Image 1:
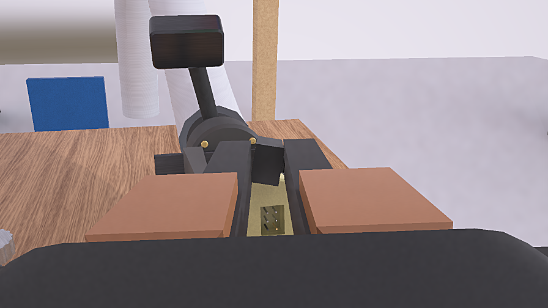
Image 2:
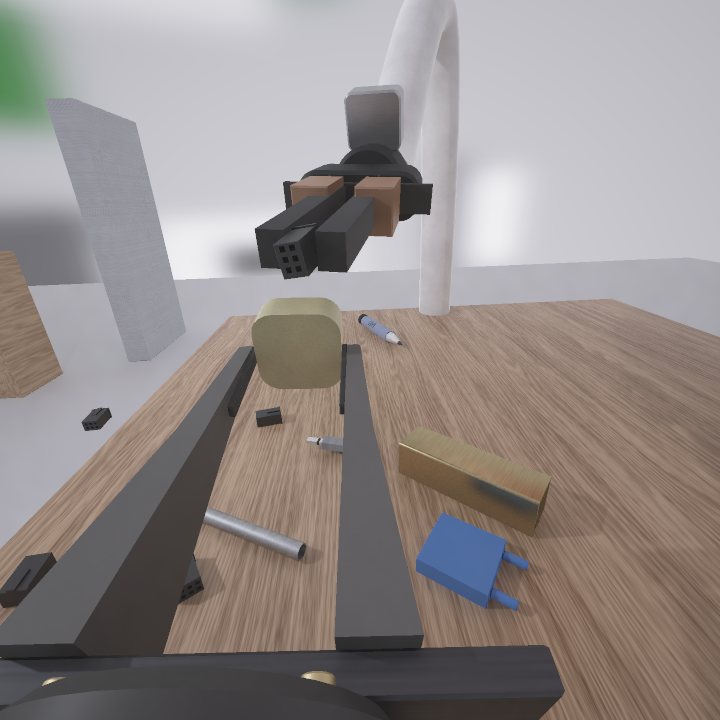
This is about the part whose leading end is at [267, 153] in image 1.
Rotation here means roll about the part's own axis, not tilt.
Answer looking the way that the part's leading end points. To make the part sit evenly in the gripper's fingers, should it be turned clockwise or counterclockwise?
counterclockwise

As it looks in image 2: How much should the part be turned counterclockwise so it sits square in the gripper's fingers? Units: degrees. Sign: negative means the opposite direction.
-11

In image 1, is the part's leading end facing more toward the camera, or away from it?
away

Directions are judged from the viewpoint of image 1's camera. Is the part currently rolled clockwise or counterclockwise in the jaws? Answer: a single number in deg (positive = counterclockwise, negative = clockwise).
-11
